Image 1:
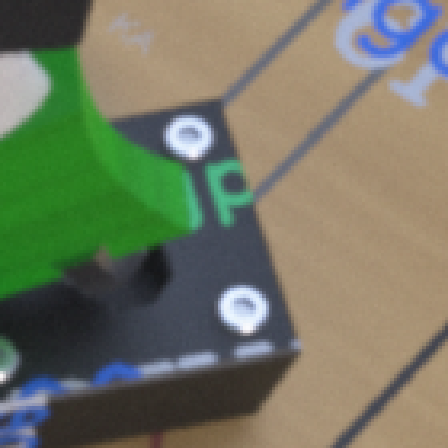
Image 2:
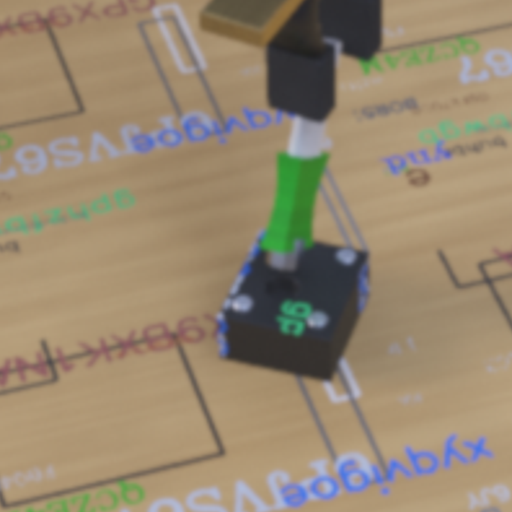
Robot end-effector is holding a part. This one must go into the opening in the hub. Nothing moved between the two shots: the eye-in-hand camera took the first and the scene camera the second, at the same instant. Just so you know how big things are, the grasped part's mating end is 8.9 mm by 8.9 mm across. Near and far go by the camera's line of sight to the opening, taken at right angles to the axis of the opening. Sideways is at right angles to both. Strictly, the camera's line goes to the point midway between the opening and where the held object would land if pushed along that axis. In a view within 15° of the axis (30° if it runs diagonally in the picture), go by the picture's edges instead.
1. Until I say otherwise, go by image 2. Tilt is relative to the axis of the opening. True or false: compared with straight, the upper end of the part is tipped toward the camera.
False
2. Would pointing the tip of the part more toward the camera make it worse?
Yes
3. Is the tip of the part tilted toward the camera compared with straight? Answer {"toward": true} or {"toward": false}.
{"toward": true}
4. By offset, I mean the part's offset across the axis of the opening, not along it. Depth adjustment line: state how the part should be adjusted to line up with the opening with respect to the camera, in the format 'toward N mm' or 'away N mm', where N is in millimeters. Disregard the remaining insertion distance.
toward 3.4 mm
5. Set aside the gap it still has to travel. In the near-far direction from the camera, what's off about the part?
It's too far from the camera.
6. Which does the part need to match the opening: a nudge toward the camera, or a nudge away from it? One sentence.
It needs a nudge toward the camera.
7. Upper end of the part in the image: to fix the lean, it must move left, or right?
left
